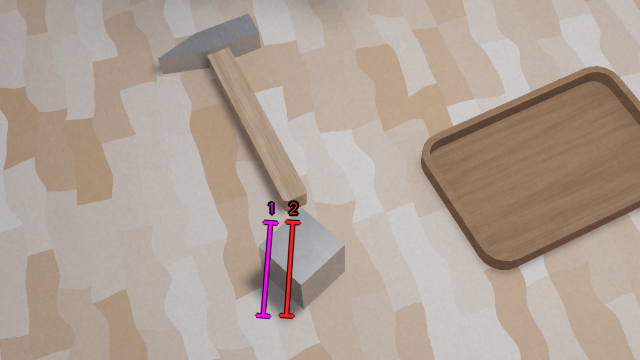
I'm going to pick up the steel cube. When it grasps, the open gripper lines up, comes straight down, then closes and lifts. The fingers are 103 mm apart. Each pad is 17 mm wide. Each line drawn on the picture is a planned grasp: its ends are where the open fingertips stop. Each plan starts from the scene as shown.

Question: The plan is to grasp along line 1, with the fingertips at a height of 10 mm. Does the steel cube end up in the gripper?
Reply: No.

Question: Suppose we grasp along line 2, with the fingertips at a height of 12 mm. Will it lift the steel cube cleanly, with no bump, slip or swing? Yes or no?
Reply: No
